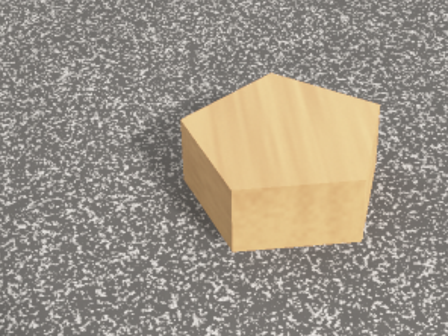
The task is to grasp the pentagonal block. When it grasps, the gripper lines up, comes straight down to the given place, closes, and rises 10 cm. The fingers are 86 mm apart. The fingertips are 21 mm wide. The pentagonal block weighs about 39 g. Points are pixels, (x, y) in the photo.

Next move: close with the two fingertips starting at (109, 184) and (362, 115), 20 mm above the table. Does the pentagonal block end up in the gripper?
No.
